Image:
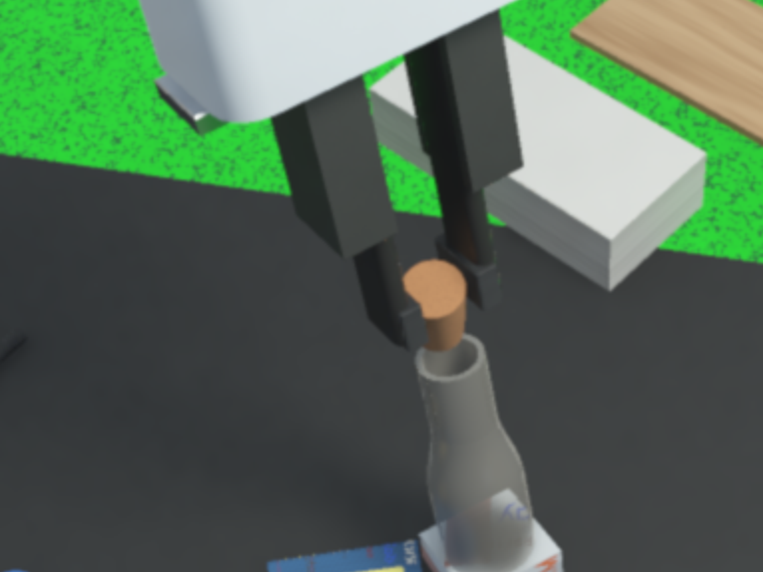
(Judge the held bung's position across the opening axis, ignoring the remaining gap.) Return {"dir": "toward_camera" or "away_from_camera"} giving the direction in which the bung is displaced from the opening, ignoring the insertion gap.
{"dir": "toward_camera"}
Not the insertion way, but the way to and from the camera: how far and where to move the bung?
3.1 mm farther from the camera
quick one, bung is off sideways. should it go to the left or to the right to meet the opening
to the right
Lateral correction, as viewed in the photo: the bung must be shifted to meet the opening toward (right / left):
Right
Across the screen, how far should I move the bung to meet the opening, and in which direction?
1.6 mm to the right
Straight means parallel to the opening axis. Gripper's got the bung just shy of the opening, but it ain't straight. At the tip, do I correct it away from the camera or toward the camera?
Toward
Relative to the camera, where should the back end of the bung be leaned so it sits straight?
Away from the camera
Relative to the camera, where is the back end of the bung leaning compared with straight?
Toward the camera
